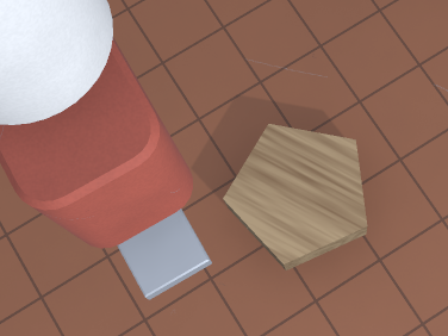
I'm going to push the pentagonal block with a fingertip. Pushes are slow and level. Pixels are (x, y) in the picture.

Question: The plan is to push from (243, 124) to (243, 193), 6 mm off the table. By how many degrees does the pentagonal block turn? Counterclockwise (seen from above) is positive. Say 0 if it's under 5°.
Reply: 20
